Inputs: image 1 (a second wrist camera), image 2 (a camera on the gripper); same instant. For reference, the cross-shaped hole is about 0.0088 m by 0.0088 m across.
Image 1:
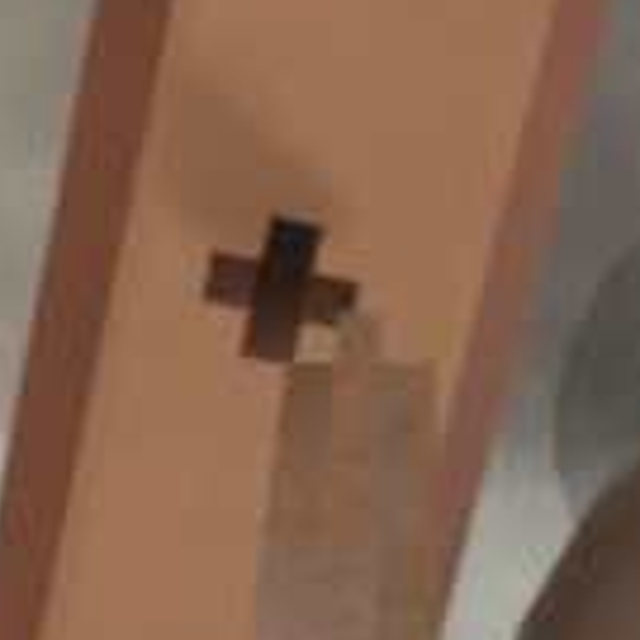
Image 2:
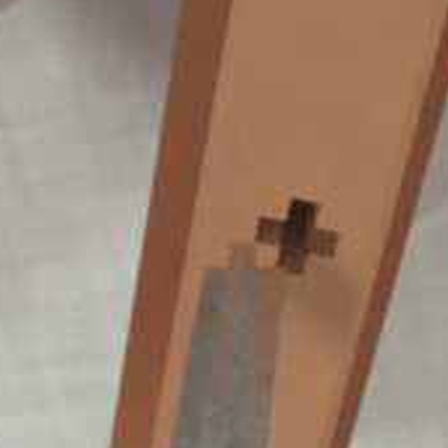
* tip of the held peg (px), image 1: (361, 383)
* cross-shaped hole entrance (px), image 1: (281, 291)
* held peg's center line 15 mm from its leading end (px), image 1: (354, 493)
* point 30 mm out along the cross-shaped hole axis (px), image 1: (250, 495)
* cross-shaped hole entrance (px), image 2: (297, 237)
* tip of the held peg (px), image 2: (244, 277)
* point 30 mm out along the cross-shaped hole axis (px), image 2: (285, 387)
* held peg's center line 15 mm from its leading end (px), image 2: (234, 355)
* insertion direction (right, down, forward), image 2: [0.00, -0.57, 0.82]
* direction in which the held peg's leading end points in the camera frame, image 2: [0.00, -0.56, 0.83]
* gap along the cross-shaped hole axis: 12 mm
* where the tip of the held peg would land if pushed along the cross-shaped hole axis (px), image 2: (252, 226)
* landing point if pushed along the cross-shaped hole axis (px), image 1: (365, 312)
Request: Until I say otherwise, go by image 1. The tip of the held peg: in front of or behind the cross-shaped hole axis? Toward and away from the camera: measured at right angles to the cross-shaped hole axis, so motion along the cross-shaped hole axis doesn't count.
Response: behind
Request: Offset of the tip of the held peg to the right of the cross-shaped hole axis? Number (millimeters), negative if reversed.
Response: 5
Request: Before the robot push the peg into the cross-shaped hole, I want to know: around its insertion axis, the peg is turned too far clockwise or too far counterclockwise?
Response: Too far counterclockwise
